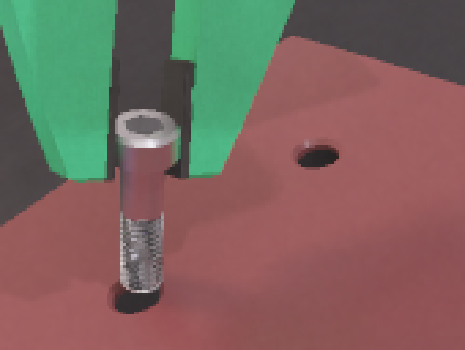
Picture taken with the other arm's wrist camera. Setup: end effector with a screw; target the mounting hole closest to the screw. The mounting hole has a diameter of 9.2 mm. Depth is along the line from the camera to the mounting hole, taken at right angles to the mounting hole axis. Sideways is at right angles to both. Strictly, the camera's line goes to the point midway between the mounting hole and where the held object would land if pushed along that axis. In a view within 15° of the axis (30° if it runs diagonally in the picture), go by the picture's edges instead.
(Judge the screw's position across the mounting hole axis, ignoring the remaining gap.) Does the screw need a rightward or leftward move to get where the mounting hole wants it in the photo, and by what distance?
Leftward, 1.8 mm

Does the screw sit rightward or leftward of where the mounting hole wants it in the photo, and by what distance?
Rightward, 1.8 mm

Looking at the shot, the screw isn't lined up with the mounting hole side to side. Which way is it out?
Right

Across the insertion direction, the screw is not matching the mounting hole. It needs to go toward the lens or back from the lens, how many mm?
Toward the lens, 1.5 mm.

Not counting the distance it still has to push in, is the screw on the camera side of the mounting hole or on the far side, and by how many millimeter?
On the far side, 1.5 mm.

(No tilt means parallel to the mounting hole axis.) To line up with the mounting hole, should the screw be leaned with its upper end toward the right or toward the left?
Its upper end should be leaned toward the left.

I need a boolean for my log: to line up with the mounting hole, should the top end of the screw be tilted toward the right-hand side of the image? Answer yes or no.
no
